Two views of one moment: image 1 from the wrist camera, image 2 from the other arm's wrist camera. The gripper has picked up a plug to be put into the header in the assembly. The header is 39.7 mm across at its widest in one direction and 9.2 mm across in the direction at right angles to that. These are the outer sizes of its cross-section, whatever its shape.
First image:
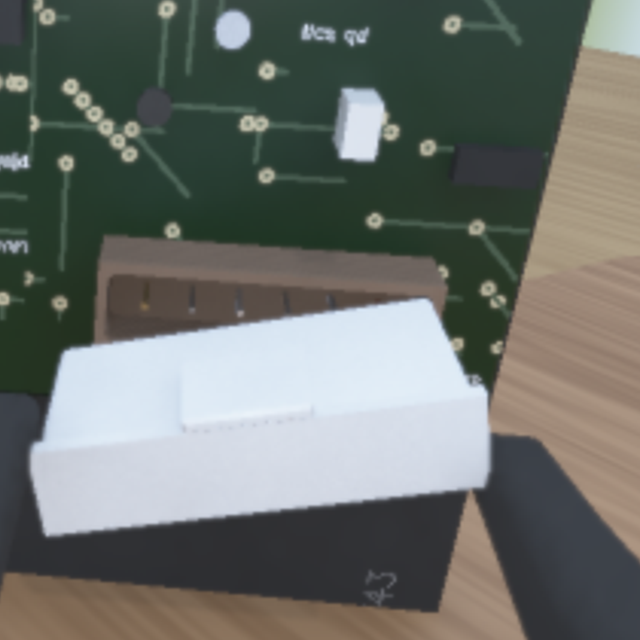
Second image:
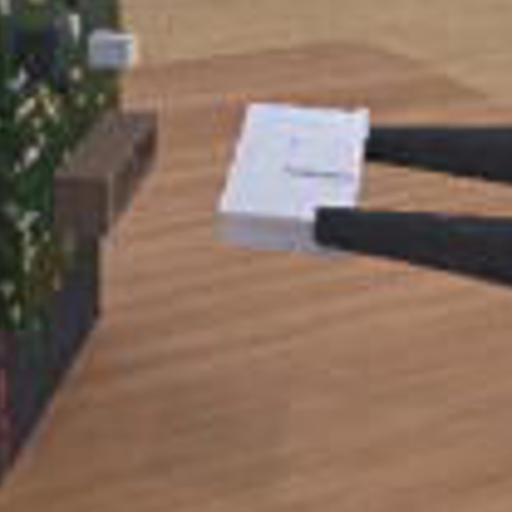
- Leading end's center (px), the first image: (244, 360)
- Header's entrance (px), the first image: (264, 320)
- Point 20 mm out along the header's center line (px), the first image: (273, 387)
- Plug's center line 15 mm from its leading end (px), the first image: (249, 422)
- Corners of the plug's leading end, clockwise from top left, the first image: (61, 350), (430, 296), (434, 371), (75, 418)
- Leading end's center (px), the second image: (234, 170)
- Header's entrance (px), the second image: (134, 170)
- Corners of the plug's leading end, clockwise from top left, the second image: (249, 101), (249, 135), (217, 246), (217, 210)
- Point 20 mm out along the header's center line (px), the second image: (230, 179)
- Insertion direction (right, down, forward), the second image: [-0.94, -0.12, 0.32]
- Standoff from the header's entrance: 21 mm
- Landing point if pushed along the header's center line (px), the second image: (129, 160)
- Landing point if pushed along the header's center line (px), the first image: (238, 290)

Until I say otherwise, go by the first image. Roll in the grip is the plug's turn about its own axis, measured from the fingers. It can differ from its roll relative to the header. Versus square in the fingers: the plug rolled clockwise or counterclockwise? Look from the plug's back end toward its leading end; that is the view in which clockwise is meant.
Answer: Counterclockwise

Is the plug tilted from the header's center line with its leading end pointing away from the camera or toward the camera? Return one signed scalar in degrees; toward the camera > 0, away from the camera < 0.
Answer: 0

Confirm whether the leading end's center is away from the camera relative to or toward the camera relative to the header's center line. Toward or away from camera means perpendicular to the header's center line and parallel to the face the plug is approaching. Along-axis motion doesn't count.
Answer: Toward

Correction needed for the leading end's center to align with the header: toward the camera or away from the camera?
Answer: Away

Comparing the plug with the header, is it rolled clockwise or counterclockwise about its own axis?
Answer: Counterclockwise

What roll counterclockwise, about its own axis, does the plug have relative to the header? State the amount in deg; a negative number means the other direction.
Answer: 14
